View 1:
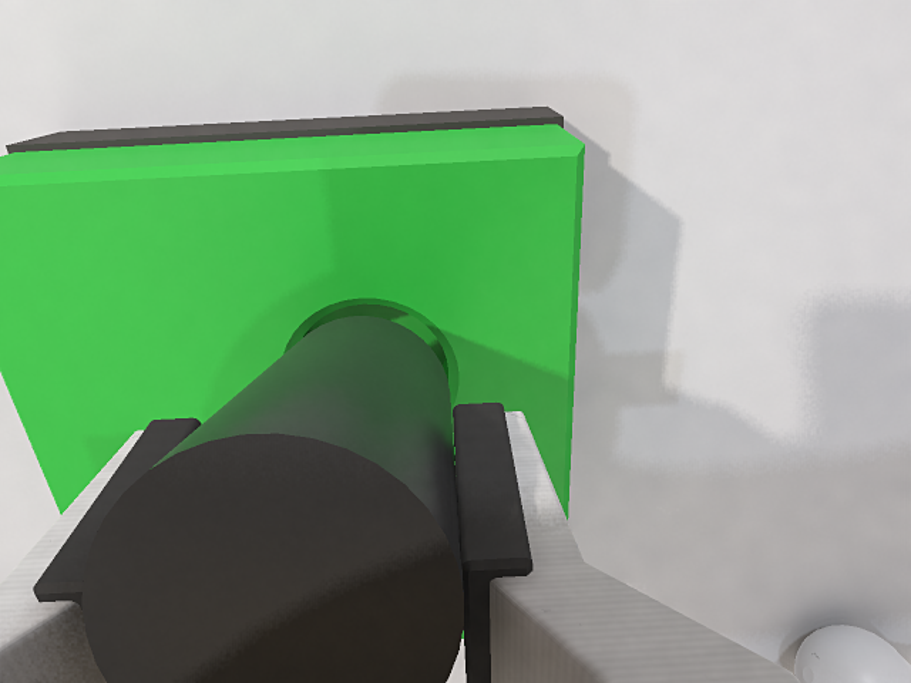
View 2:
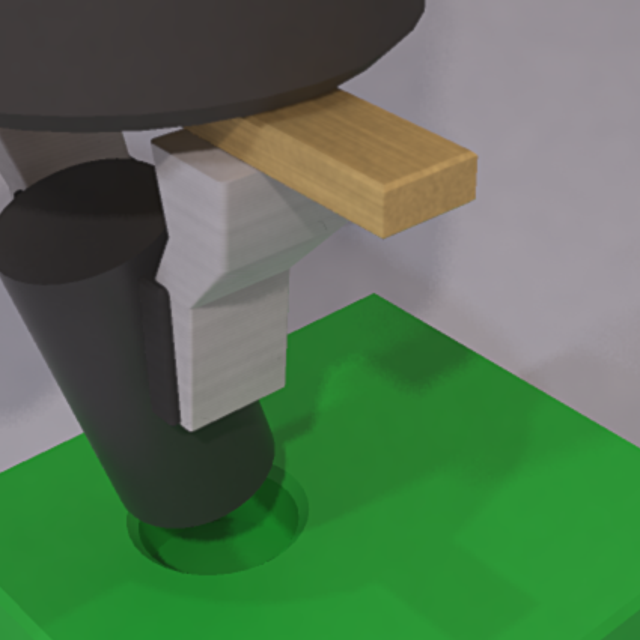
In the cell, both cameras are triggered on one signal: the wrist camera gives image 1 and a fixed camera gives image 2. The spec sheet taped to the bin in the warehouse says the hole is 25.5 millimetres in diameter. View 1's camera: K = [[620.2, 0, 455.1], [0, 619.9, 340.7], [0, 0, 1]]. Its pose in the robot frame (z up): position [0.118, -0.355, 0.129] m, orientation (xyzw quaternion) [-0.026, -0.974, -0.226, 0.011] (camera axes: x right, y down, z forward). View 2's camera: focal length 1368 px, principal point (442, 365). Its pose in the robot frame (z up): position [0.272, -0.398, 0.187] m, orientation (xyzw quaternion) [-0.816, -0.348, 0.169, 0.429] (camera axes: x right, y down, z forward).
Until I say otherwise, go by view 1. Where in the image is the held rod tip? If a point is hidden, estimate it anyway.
(363, 401)
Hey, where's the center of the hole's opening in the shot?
(370, 380)
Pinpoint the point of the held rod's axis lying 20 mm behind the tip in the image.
(342, 452)
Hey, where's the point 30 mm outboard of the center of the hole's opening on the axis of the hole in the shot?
(348, 504)
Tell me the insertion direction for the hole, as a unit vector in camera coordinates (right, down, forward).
[-0.03, -0.44, 0.90]
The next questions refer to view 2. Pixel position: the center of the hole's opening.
(218, 512)
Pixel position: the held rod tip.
(195, 463)
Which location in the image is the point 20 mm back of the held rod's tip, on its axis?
(154, 374)
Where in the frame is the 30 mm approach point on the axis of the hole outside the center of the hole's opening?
(203, 358)
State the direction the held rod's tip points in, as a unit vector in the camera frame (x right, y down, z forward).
[0.17, 0.69, 0.70]
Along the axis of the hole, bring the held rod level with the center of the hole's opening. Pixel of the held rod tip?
(201, 519)
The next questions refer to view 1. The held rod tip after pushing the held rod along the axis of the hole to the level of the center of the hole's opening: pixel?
(370, 363)
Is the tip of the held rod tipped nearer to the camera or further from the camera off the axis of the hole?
further
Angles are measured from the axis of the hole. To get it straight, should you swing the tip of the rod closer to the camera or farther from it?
closer
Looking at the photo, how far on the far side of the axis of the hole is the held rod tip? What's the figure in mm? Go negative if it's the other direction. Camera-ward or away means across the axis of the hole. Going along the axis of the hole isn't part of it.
-3.0
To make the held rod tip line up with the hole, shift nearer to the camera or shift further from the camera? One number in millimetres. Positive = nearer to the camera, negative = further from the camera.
-3.0
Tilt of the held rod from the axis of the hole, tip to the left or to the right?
right
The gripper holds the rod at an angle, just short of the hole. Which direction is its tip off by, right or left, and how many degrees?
Right, 4 degrees
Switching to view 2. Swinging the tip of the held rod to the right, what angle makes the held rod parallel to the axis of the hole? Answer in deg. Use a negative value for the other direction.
-13
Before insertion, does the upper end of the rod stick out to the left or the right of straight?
left
